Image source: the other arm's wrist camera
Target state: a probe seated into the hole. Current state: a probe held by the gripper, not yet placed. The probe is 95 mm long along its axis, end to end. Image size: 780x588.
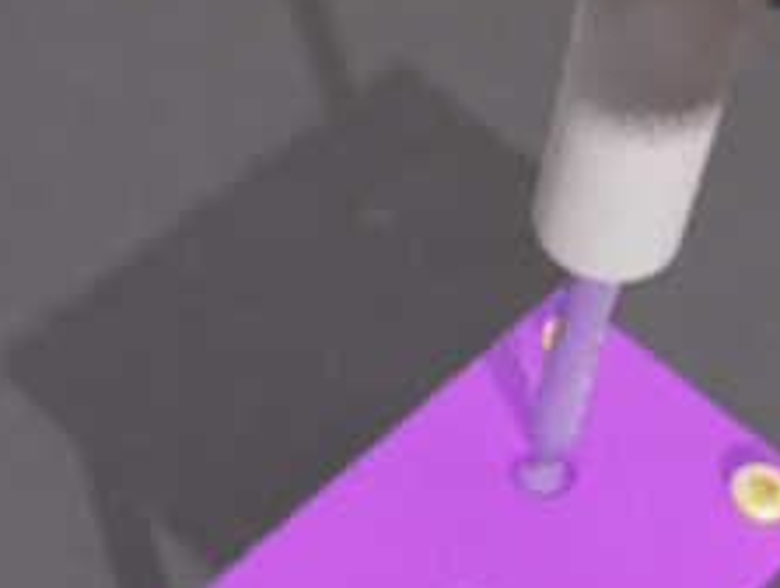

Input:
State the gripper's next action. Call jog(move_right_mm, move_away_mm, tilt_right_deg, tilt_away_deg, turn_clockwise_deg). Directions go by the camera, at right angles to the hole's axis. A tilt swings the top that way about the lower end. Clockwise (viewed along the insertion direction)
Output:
jog(0.1, 0.0, 0, 0, 0)
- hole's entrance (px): [542, 464]
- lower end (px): [542, 463]
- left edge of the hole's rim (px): [515, 457]
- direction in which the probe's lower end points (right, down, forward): [-0.05, 0.62, 0.78]
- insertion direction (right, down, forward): [-0.05, 0.62, 0.78]
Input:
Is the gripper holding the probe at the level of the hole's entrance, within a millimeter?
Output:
yes
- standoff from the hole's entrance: 0.2 mm
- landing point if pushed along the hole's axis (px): [542, 464]
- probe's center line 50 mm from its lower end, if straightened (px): [635, 112]
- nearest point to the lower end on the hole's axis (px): [543, 464]
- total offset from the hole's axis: 0.1 mm
